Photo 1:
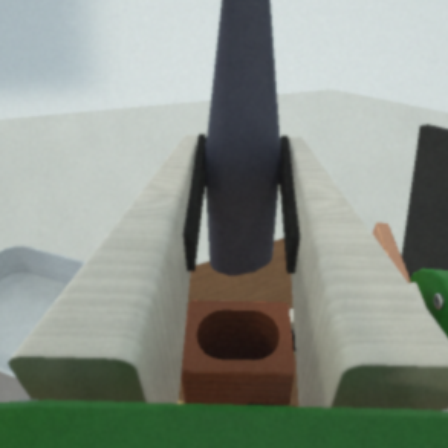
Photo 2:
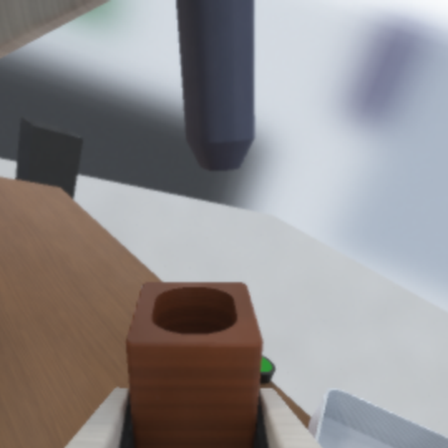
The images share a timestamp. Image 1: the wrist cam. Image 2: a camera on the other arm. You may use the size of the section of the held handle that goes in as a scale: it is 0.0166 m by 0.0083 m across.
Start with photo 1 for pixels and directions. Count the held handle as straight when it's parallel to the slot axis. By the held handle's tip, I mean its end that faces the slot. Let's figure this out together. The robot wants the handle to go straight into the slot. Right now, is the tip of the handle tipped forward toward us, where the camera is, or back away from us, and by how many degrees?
Back away from us, 4 degrees.
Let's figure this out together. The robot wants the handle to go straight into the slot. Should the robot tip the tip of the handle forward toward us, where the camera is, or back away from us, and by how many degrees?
Forward toward us, 4 degrees.
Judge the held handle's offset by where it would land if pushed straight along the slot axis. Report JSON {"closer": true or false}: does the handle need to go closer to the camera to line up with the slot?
{"closer": true}
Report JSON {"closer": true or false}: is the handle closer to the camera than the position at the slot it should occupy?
{"closer": false}
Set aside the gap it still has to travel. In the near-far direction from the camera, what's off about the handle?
It's too far from the camera.
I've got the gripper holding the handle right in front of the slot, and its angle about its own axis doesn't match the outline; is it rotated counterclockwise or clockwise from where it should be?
It's rotated 14° counterclockwise from where it should be.
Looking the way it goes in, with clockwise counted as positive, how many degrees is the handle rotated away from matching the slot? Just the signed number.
-14
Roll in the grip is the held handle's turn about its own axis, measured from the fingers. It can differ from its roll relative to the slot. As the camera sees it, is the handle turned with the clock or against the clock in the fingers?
against
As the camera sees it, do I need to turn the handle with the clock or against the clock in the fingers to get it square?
with
